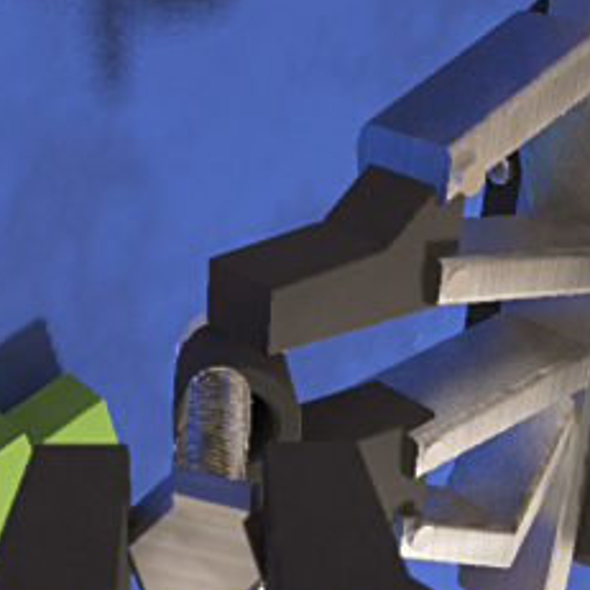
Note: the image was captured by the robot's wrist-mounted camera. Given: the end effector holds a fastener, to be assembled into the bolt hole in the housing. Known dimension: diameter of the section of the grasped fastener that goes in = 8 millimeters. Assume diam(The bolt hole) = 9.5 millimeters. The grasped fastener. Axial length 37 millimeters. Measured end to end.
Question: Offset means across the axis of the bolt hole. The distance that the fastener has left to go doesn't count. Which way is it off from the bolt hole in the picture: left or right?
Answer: Left
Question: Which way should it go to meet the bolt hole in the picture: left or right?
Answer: Right
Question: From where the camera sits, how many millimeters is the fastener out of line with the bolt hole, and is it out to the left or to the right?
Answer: 1.9 mm, to the left
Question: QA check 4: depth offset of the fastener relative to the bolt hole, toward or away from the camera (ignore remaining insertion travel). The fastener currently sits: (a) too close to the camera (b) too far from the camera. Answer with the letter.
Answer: a
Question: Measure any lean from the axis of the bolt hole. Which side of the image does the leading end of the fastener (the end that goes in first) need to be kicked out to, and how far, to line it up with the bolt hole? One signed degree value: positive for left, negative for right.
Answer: 5°
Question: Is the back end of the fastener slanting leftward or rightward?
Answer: It slants leftward.
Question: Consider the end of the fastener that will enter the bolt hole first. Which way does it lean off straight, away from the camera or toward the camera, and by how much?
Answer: Toward the camera, 6°
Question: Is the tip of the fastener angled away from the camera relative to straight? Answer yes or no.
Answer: no
